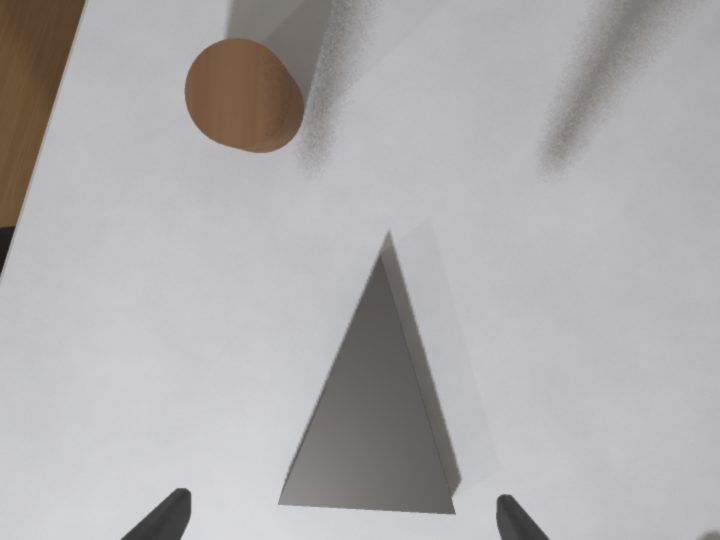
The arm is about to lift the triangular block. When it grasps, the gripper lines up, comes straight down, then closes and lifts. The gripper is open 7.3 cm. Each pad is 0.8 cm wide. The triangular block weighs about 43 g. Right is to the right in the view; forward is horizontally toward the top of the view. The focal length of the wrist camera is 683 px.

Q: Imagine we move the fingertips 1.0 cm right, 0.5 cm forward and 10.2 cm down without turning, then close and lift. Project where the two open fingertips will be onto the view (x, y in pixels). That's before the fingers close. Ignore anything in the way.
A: (284, 368) and (473, 371)

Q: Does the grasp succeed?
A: Yes.
